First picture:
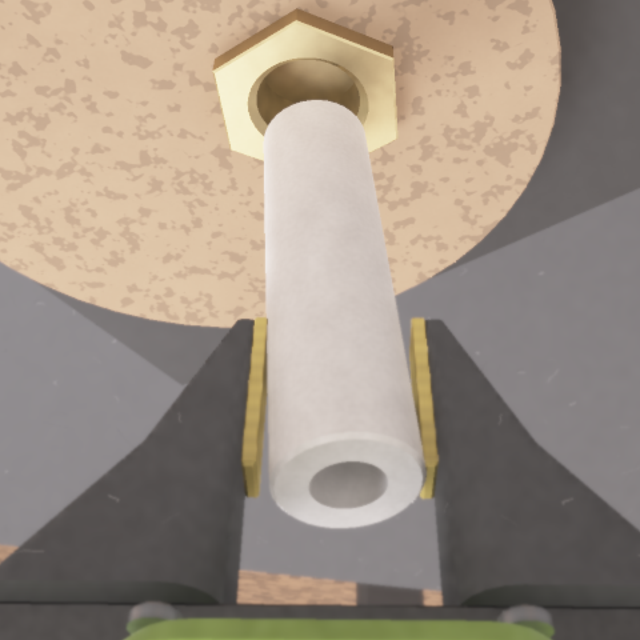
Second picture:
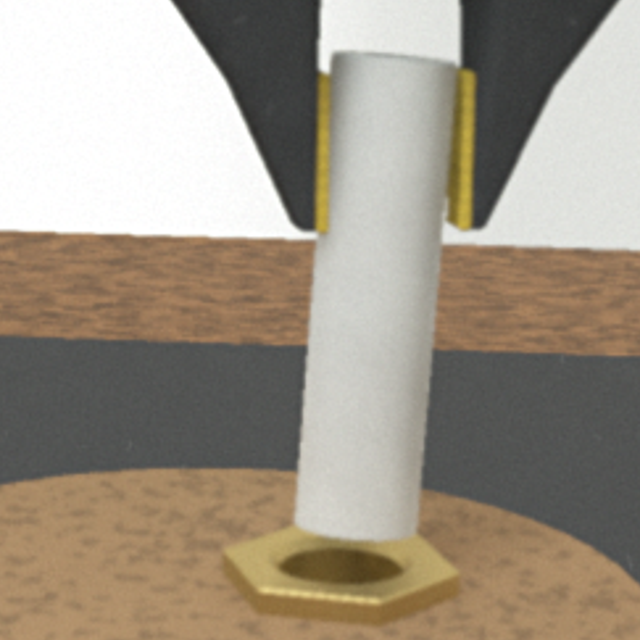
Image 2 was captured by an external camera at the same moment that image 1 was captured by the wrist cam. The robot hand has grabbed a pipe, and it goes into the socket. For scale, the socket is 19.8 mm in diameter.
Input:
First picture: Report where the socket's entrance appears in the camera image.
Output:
(308, 107)
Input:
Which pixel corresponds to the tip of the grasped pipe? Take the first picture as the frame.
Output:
(314, 143)
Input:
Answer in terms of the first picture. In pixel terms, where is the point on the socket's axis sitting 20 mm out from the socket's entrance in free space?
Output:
(305, 179)
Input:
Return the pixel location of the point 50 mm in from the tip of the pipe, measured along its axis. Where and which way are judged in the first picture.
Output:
(334, 345)
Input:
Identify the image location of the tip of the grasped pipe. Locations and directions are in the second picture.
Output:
(355, 526)
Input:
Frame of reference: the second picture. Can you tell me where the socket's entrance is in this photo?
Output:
(340, 559)
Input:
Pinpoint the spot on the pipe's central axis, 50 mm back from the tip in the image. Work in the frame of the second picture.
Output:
(381, 206)
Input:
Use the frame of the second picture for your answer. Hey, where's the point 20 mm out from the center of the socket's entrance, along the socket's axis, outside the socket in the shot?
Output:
(344, 439)
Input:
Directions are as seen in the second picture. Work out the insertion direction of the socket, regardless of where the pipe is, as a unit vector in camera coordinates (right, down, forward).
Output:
[-0.05, 0.92, 0.38]
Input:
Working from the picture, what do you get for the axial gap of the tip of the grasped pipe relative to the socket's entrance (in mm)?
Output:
6.6 mm
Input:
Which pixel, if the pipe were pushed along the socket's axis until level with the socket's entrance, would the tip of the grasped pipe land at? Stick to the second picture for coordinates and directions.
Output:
(354, 566)
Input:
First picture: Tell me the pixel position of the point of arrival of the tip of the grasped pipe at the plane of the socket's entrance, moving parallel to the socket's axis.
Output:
(315, 120)
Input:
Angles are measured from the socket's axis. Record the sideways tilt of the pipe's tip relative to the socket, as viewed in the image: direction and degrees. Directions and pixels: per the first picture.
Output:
Left, 4°
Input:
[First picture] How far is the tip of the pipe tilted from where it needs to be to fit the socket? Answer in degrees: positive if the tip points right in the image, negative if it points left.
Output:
-4°
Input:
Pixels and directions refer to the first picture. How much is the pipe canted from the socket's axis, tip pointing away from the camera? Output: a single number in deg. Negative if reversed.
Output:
6
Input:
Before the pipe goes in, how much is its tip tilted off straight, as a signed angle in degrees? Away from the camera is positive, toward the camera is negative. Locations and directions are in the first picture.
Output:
+6°
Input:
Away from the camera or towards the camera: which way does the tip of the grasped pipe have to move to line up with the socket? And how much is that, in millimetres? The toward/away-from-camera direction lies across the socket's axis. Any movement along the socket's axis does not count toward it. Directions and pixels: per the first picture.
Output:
Towards, 3.3 mm
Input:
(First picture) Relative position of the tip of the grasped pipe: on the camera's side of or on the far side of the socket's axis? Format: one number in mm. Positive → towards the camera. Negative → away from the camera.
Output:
-3.3
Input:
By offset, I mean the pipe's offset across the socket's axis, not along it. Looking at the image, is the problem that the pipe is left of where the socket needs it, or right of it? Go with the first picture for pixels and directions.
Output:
It's right of it.
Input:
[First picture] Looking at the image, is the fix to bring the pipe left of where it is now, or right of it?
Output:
The fix is to bring it left.
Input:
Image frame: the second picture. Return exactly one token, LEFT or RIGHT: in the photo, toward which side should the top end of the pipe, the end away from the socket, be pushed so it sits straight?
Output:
LEFT
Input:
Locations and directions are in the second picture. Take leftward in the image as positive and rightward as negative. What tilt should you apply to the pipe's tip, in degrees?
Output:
-3°
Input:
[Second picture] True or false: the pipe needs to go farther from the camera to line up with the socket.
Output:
True
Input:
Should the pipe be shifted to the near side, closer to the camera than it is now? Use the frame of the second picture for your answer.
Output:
No
